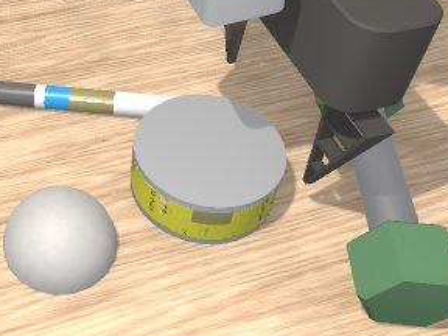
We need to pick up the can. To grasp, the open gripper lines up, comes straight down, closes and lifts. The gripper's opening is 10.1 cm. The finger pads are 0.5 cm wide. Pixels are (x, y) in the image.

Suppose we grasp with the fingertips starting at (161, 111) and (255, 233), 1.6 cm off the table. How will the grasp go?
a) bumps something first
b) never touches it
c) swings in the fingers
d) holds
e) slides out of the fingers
d
